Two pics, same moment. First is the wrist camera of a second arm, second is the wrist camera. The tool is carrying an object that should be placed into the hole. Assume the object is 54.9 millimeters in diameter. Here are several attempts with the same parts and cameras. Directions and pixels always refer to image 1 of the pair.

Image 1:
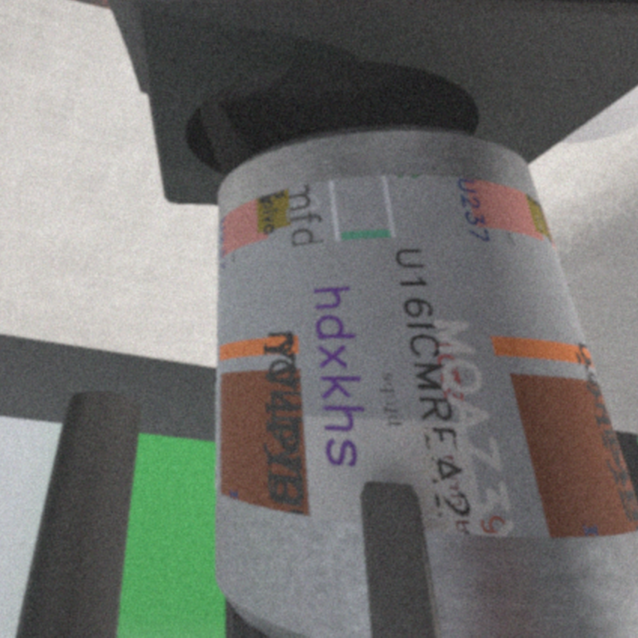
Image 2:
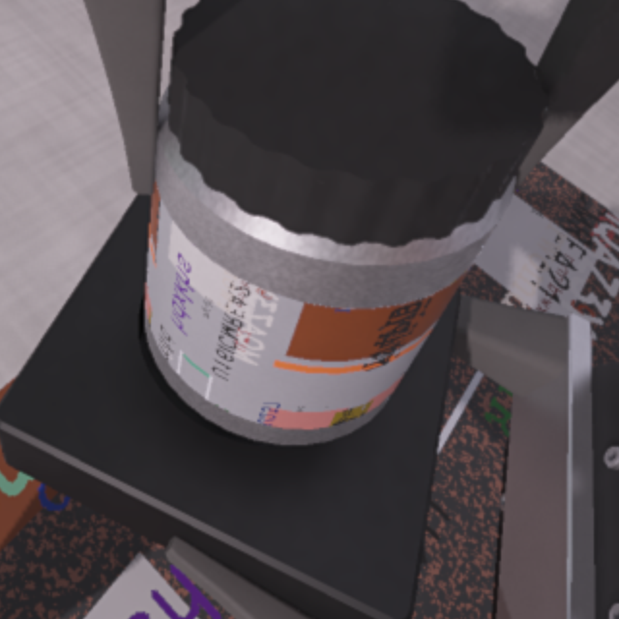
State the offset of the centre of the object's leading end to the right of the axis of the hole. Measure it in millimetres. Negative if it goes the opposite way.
+6
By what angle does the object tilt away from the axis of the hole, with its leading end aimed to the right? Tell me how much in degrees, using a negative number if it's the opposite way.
-1
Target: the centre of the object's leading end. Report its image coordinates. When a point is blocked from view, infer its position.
(362, 187)
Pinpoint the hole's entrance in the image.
(323, 139)

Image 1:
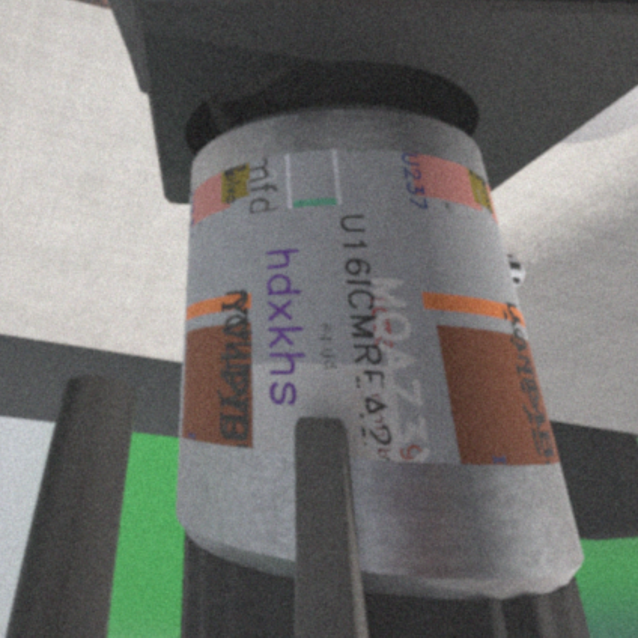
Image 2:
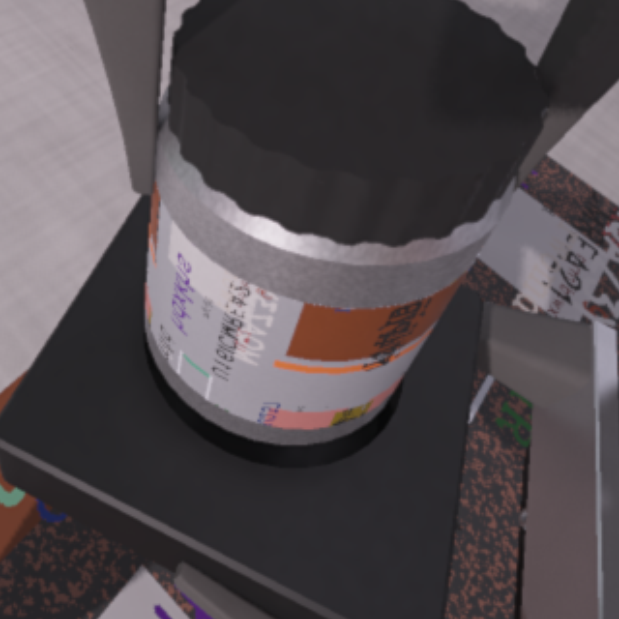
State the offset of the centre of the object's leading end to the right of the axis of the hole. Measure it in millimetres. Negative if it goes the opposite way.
0
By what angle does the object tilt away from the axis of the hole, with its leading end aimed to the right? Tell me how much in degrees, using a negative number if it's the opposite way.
0
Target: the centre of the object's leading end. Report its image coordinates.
(327, 166)
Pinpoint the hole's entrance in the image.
(323, 139)

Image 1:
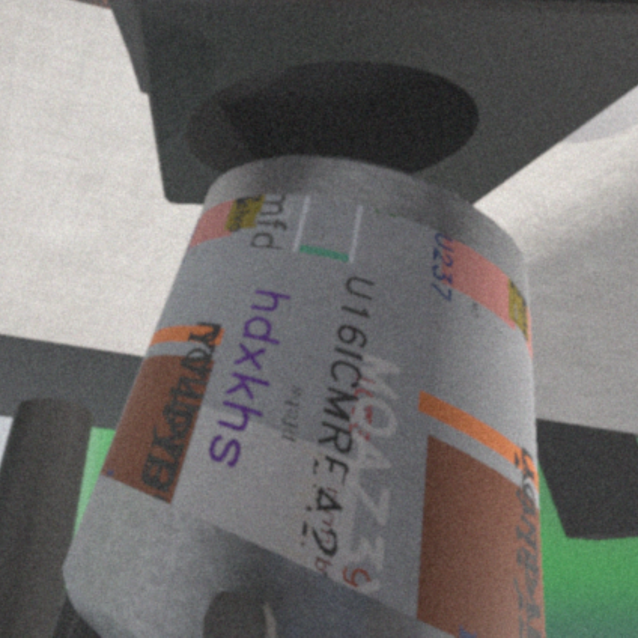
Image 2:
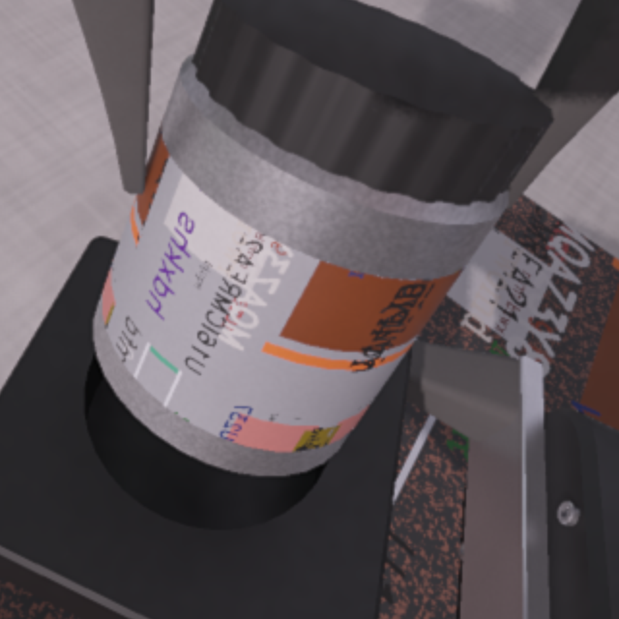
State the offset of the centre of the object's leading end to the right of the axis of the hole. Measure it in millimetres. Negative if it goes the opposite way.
+3
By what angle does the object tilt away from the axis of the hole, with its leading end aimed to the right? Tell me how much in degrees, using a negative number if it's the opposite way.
+15
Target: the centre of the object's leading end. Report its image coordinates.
(349, 240)
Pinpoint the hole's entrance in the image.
(323, 139)

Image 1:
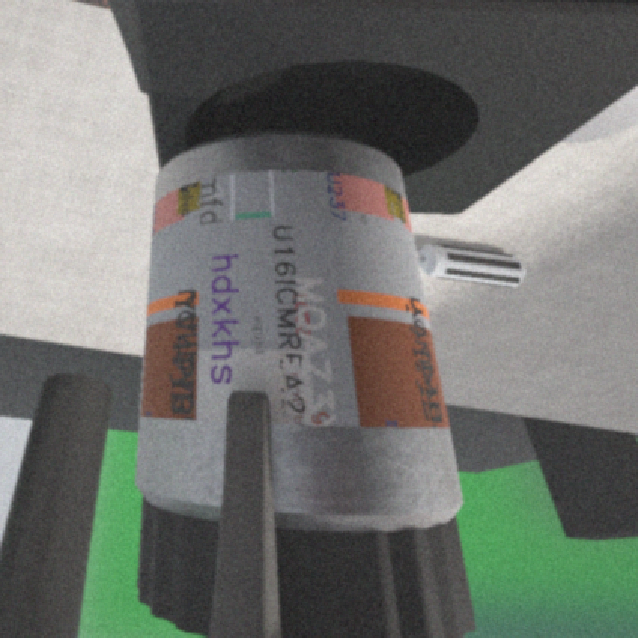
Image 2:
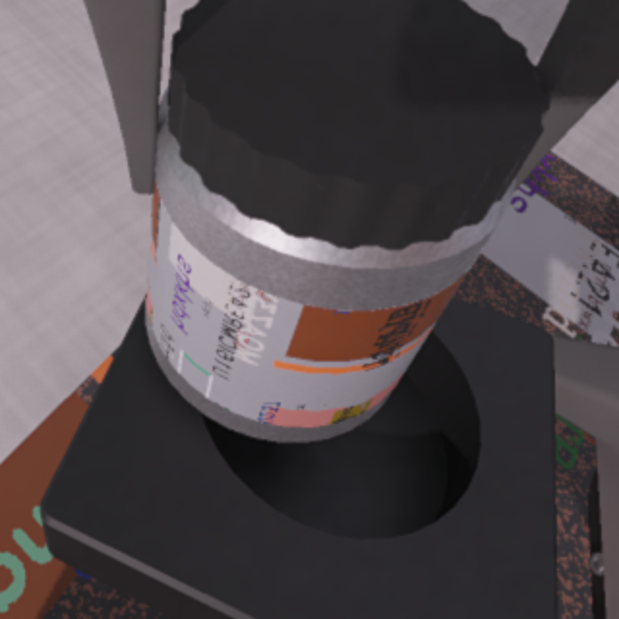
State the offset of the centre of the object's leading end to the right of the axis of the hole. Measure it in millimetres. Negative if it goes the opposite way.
-11
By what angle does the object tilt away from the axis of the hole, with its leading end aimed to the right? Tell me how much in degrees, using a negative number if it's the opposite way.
-1
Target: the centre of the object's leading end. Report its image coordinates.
(274, 180)
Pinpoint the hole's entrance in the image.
(323, 139)

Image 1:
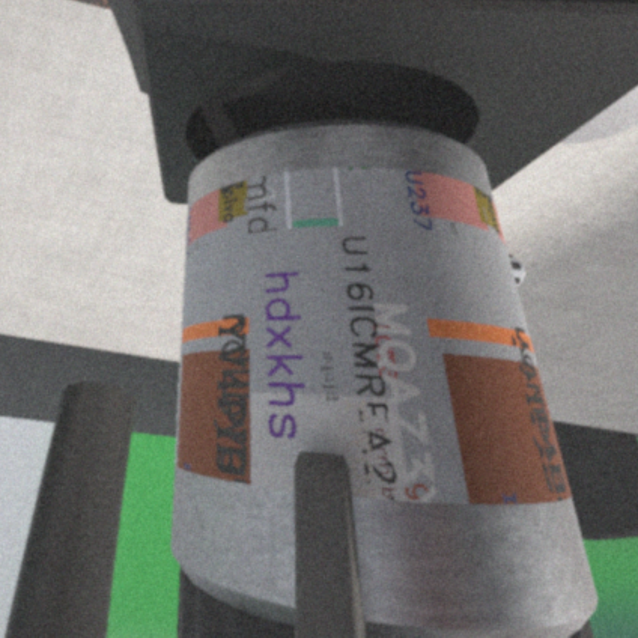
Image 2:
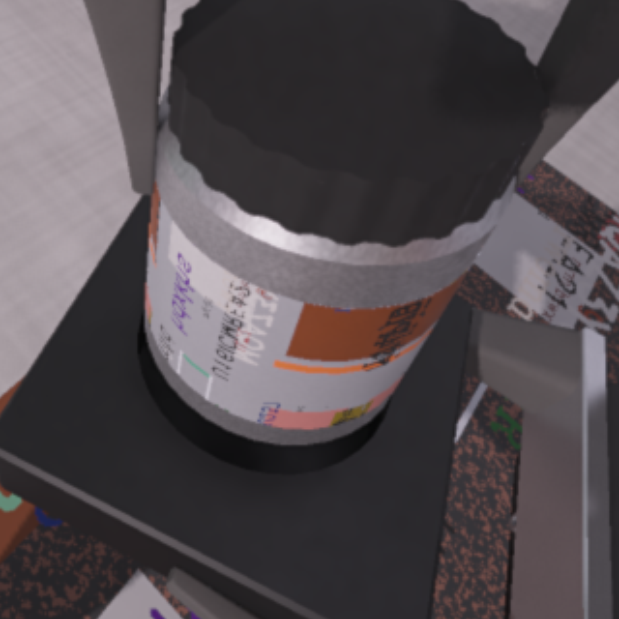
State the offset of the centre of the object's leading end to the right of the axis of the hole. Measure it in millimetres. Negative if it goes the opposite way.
0
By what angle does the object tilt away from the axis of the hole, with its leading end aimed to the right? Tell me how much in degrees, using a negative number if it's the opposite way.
0
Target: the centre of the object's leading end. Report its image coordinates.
(327, 180)
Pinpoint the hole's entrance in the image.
(323, 139)
